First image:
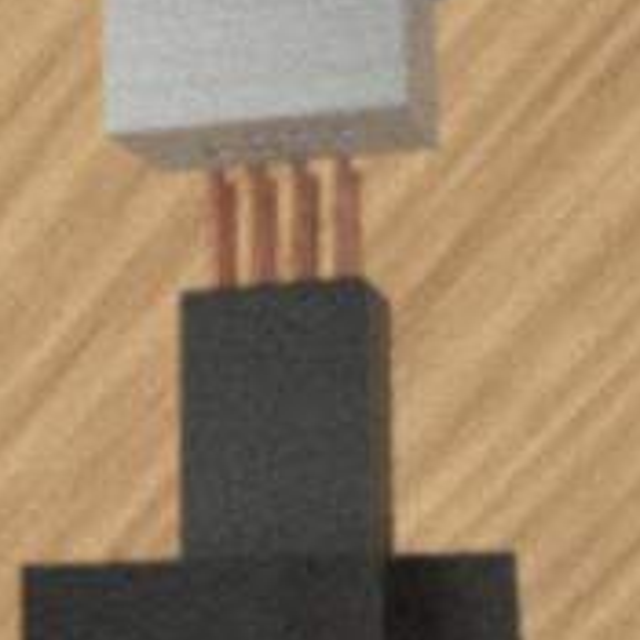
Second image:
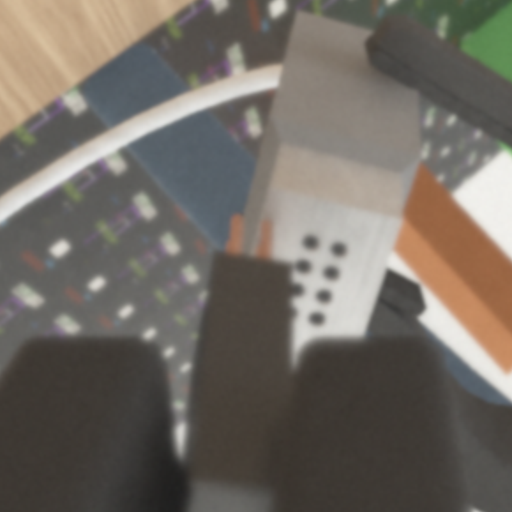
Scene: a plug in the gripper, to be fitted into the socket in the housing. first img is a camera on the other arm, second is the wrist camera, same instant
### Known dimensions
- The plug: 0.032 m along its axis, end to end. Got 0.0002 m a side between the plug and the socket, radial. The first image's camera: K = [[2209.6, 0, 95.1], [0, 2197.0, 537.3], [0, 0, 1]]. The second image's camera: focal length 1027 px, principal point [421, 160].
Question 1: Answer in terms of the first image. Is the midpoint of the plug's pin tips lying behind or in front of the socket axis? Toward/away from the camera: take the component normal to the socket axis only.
behind
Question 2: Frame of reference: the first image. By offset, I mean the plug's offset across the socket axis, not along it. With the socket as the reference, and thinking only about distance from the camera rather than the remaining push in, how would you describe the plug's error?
Further from the camera than the target
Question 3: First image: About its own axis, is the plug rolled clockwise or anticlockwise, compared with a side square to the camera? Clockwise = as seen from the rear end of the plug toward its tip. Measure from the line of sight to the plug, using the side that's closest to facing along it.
anticlockwise
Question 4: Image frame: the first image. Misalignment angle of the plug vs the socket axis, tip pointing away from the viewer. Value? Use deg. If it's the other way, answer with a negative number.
+5
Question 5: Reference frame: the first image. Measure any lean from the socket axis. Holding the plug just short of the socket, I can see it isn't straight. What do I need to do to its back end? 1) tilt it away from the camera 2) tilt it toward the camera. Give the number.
1
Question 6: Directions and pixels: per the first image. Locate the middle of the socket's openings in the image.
[276, 142]
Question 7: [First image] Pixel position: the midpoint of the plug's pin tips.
[284, 171]
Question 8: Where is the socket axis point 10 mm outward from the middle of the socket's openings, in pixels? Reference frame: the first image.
[280, 318]
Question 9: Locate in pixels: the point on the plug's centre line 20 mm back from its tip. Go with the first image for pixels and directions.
[287, 505]
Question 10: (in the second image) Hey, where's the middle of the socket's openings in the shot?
[313, 282]
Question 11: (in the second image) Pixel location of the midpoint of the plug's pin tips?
[244, 258]
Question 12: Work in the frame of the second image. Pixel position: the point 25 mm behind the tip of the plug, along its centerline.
[231, 474]
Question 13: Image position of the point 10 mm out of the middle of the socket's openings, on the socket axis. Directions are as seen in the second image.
[305, 352]
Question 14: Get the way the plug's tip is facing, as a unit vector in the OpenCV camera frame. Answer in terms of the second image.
[-0.12, -0.48, 0.87]
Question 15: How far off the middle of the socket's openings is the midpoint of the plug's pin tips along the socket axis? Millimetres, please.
0.3 mm
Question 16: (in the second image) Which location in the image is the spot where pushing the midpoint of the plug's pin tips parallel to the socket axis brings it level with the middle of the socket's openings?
[245, 256]
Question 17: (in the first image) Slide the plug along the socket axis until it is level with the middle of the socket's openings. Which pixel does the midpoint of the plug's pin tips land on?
[284, 165]
